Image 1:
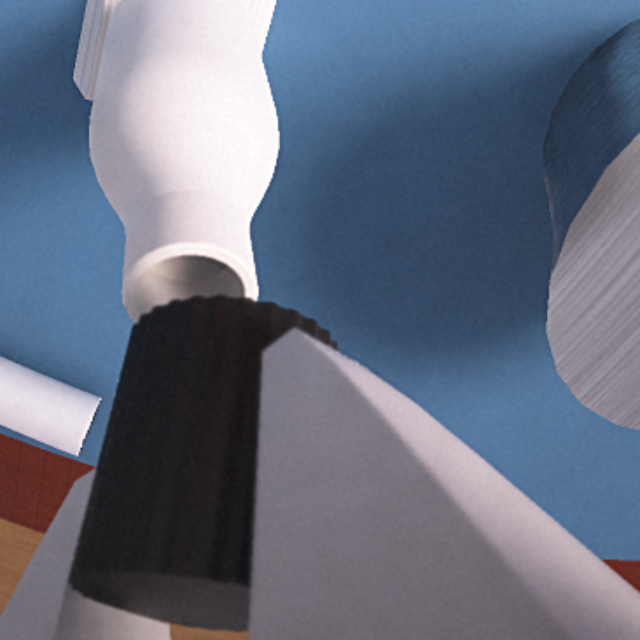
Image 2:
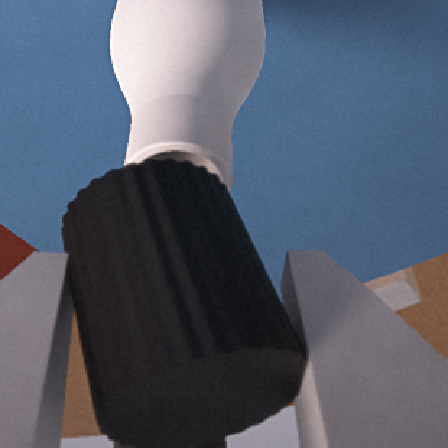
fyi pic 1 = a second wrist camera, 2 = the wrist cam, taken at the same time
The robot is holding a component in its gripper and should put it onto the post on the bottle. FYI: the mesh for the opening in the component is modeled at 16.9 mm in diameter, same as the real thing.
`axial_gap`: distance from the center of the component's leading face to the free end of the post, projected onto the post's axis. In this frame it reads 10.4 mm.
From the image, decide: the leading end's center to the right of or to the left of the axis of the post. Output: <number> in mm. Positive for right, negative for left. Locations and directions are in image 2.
-4
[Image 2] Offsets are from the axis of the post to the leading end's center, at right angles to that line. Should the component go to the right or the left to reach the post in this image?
The right
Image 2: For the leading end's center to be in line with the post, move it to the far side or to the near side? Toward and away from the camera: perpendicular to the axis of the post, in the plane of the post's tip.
far side
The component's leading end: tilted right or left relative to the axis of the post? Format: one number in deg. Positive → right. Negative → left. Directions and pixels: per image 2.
-17
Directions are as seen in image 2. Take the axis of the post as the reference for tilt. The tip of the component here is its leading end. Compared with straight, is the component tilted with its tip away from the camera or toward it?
It's tilted with its tip away from the camera.
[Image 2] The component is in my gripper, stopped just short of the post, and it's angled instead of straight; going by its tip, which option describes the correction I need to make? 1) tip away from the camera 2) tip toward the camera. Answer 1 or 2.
2
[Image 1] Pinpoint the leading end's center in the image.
[234, 354]
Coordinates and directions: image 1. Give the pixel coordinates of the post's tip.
[190, 297]
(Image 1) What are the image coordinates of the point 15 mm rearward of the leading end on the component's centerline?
[215, 481]
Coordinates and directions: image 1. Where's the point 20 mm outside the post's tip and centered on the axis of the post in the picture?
[195, 427]
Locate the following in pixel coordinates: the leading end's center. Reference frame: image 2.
[147, 221]
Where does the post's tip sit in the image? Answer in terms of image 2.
[177, 182]
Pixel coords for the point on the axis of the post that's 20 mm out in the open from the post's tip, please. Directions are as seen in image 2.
[168, 293]
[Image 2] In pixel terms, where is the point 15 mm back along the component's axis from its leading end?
[176, 311]
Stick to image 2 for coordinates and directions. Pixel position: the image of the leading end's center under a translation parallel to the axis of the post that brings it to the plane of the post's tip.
[154, 167]
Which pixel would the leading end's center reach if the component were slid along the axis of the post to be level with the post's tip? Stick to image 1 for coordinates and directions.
[227, 292]
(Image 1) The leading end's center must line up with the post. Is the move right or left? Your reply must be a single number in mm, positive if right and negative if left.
-4
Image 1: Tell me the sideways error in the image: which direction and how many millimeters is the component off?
Right, 4 mm
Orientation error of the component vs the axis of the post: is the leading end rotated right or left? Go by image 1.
right
